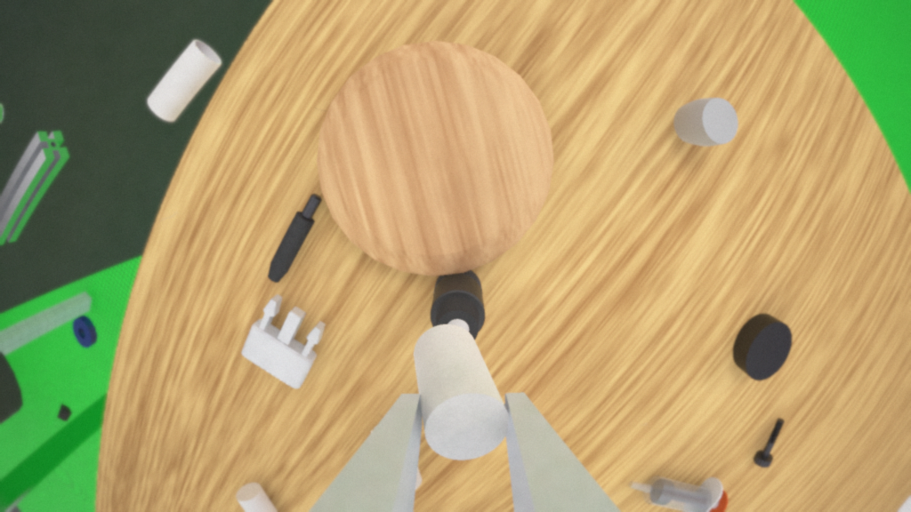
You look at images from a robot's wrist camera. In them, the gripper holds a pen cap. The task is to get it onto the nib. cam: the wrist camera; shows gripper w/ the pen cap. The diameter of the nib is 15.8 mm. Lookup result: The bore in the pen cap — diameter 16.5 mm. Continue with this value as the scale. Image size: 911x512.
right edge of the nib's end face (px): (464, 340)
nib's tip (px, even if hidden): (457, 340)
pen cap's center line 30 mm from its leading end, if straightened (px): (440, 410)
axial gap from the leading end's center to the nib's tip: 12.7 mm
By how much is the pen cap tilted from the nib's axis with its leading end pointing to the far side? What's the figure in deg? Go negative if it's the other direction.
-0.4
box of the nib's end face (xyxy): [449, 333, 464, 346]
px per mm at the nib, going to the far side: 2.8
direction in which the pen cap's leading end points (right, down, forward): [-0.15, -0.24, 0.96]
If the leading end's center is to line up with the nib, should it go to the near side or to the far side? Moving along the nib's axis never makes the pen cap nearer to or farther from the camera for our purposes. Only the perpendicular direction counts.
far side
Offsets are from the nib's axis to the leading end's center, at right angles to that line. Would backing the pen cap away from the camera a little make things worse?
No
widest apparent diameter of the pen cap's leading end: 63 px
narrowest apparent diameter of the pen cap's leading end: 55 px
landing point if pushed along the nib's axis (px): (446, 335)
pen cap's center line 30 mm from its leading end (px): (462, 411)
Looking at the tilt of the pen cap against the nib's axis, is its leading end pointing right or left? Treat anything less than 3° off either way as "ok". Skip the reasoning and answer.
left
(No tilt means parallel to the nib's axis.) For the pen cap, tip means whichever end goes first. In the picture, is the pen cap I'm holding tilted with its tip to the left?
Yes
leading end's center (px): (445, 352)
